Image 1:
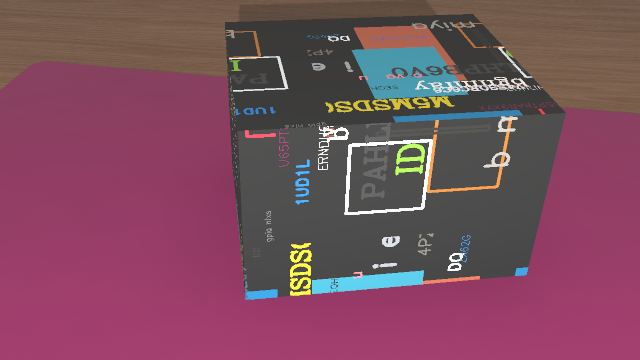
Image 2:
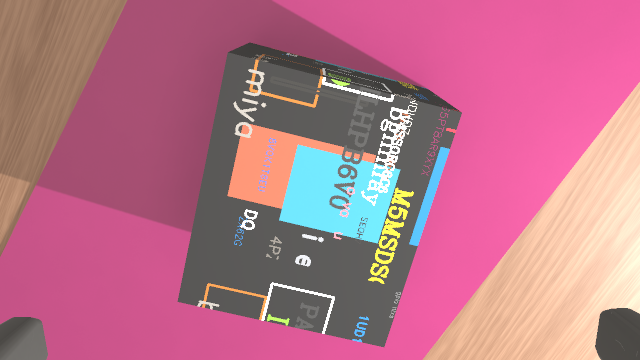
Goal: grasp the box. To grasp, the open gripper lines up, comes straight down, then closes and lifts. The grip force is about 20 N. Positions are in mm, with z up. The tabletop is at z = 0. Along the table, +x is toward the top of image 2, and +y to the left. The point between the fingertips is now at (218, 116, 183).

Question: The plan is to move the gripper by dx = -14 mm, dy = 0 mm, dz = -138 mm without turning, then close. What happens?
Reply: It's held firmly, and lifts cleanly.

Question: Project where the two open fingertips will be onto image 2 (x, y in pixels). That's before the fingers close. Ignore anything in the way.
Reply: (200, 186) and (436, 183)

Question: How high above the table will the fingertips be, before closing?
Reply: 45 mm
